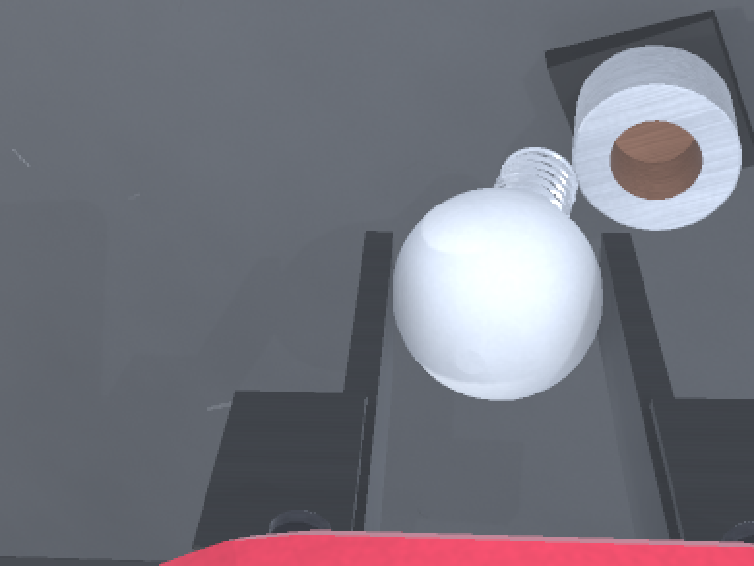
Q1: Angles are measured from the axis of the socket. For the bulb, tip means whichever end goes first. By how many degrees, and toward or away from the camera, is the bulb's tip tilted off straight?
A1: 4 degrees, toward the camera.

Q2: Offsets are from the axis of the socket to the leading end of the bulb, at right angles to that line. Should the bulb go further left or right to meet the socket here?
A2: right

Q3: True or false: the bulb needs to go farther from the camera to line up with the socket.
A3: False

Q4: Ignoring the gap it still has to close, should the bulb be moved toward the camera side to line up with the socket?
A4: Yes

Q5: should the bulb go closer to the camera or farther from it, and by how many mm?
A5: closer to the camera, 3 mm

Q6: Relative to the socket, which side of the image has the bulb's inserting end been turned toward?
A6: Right

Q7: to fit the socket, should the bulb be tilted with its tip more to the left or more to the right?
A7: left

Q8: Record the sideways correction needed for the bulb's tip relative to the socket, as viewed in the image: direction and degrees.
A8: Left, 8°
